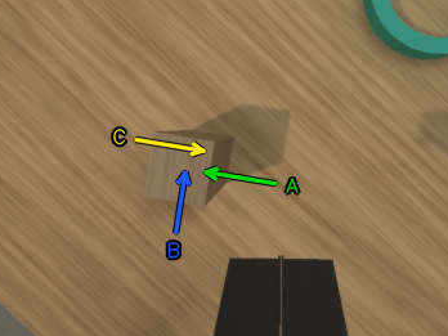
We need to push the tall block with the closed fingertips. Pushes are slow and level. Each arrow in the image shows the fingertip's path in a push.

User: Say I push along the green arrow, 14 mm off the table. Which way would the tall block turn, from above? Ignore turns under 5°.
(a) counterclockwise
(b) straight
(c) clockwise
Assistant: c
